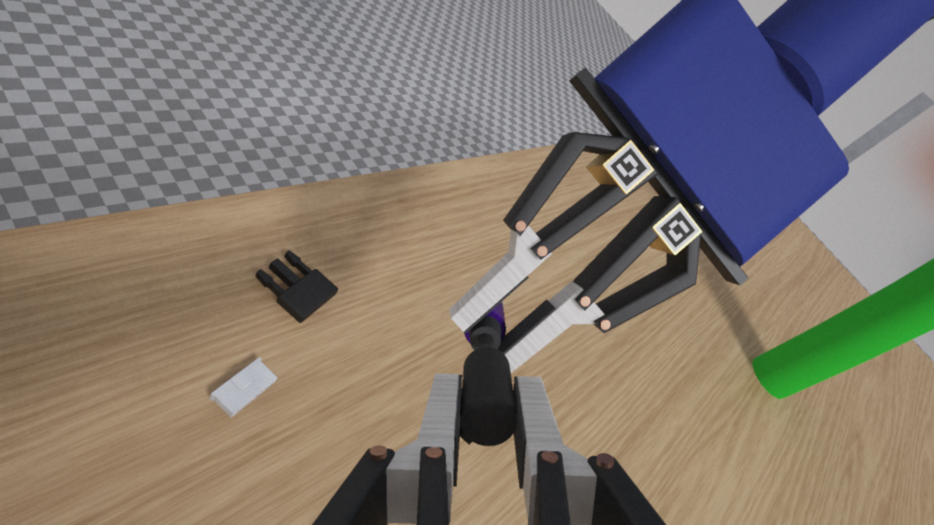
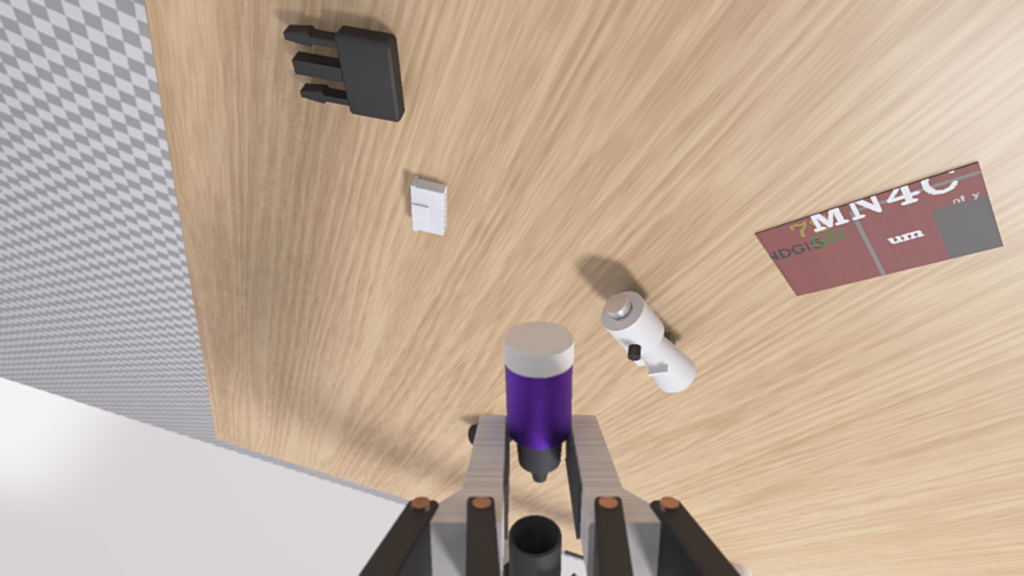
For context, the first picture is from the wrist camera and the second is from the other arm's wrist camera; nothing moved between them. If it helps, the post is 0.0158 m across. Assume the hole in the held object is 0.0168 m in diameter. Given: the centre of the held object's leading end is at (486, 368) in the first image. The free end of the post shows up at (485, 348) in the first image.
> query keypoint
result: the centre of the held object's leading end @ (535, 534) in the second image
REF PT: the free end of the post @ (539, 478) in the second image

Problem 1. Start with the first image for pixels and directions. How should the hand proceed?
Shift the held object 2.6 mm away from the camera. Then push it straight on.
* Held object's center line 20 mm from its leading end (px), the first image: (487, 393)
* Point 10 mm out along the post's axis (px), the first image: (485, 358)
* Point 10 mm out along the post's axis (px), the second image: (539, 500)
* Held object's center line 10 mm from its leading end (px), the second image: (535, 555)
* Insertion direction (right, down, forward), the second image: [-0.02, -0.91, -0.41]
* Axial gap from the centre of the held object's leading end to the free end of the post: 24.1 mm
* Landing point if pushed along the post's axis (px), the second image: (534, 482)
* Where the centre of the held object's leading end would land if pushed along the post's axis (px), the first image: (485, 343)

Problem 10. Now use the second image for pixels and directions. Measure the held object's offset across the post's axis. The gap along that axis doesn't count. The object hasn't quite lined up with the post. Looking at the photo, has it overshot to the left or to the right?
It has overshot to the left.

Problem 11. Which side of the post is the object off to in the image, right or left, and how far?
Left, 1.8 mm

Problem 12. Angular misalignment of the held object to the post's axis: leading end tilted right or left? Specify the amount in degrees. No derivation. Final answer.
0.3 degrees right
